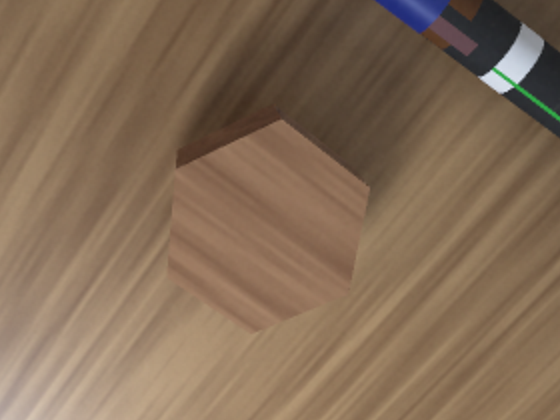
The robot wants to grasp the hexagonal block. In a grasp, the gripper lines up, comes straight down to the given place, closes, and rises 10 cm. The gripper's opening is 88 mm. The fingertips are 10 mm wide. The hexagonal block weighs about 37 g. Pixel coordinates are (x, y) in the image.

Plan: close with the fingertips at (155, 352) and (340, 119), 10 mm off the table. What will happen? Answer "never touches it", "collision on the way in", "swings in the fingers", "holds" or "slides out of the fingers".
holds
